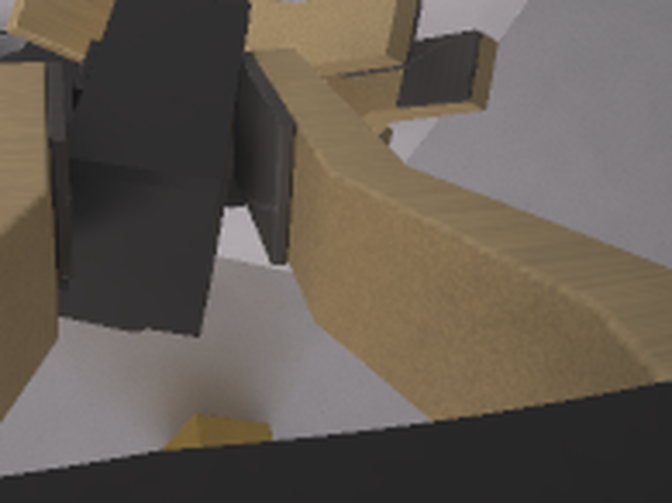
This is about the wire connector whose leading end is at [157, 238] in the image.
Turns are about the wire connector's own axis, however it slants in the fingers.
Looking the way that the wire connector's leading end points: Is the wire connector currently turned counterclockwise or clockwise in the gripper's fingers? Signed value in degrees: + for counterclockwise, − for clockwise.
-17
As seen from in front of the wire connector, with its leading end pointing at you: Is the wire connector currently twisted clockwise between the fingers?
No
